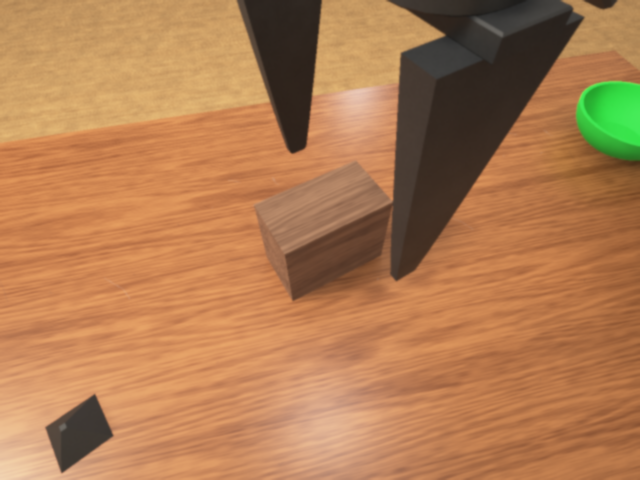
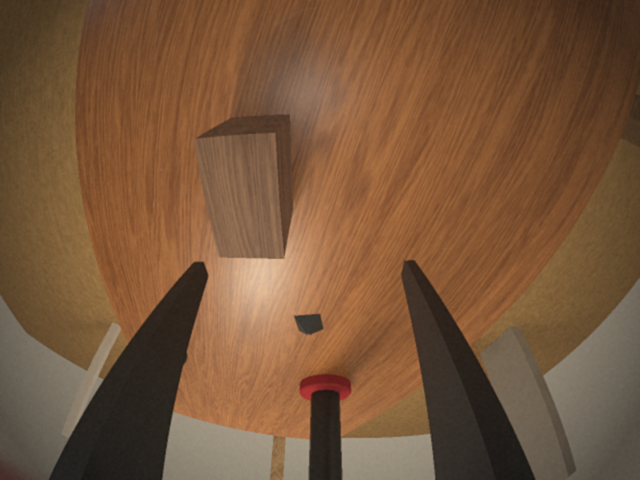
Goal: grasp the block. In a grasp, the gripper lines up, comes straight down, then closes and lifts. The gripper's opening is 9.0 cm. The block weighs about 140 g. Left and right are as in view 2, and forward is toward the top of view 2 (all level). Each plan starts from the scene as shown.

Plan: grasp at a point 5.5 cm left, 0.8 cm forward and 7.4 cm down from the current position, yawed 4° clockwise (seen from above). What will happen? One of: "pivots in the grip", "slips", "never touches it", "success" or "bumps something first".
success

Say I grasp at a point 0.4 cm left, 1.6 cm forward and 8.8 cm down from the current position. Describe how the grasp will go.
A finger hits the block on the way in.

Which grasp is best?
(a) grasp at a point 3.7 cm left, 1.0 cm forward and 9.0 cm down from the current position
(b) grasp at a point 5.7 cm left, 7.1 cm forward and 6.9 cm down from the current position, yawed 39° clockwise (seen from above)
(a)

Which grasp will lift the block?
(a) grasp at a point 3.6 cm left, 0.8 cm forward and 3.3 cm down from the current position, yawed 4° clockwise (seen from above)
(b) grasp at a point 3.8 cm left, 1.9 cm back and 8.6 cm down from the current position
(b)

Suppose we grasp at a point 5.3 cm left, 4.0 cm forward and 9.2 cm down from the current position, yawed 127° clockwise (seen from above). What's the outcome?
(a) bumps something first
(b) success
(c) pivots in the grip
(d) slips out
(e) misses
d

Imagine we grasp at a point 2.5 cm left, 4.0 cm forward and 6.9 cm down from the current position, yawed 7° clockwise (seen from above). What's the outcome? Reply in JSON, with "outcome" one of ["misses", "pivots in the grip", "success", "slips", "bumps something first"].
{"outcome": "success"}
